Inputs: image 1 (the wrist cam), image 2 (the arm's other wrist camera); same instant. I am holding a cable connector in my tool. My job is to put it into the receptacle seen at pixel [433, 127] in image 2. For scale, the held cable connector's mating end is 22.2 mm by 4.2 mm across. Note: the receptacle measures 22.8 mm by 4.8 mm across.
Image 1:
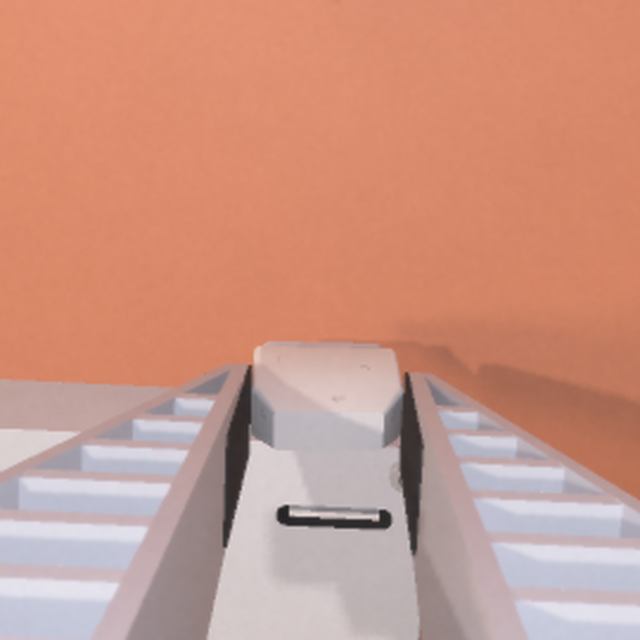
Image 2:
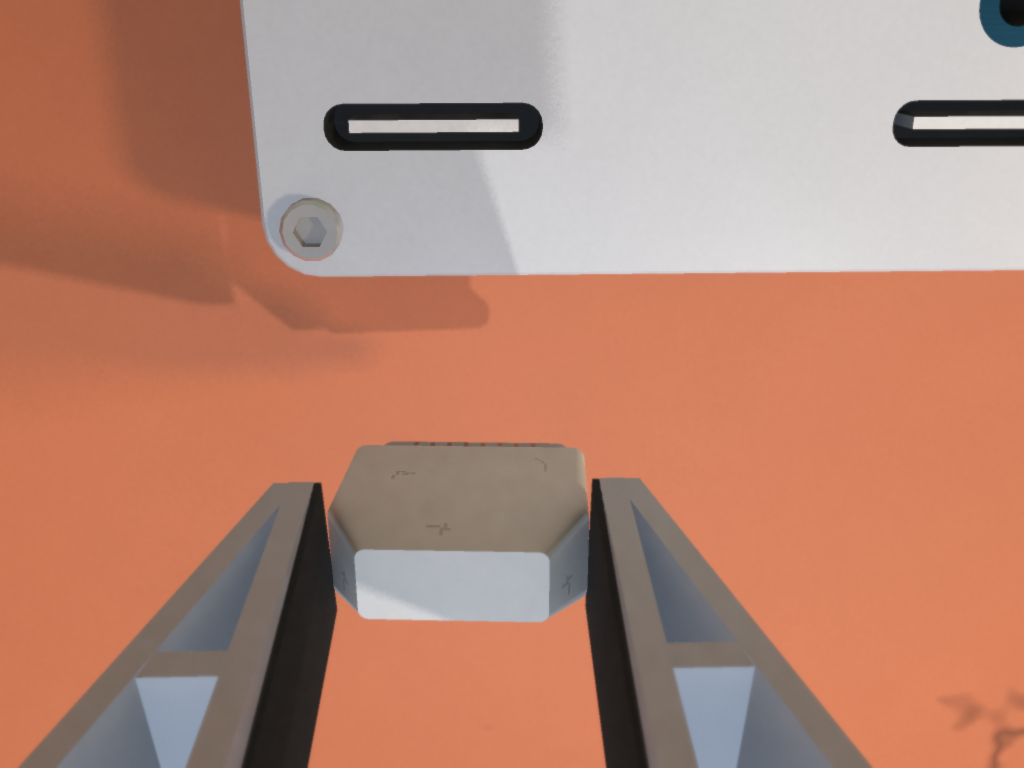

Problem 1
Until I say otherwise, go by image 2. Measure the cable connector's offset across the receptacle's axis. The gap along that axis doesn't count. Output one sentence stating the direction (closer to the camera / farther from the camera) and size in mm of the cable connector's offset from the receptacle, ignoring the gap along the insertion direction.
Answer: The cable connector is 36.0 mm farther from the camera.
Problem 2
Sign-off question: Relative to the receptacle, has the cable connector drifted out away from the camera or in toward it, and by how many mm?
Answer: Out away from the camera, 36.0 mm
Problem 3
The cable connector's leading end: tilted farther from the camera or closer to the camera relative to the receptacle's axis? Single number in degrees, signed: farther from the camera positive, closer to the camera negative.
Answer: +1.0
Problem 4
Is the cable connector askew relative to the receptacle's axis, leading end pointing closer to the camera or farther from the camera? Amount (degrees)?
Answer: 1.0° farther
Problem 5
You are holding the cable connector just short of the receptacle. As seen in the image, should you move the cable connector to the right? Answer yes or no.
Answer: No
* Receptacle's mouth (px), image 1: (334, 517)
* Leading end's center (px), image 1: (322, 352)
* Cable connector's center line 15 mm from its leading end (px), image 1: (325, 392)
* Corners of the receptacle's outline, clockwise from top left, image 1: (276, 504), (392, 509), (391, 530), (275, 525)
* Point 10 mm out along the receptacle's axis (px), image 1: (333, 548)
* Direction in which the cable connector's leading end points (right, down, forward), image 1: [-0.06, -0.37, 0.93]
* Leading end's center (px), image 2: (475, 458)
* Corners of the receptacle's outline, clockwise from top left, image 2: (322, 103), (542, 102), (541, 149), (326, 151)
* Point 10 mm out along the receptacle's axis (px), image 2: (427, 138)
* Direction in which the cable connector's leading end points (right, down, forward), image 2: [0.04, -0.34, 0.94]
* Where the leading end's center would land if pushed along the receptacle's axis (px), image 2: (475, 446)
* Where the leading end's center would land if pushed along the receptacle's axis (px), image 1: (323, 345)
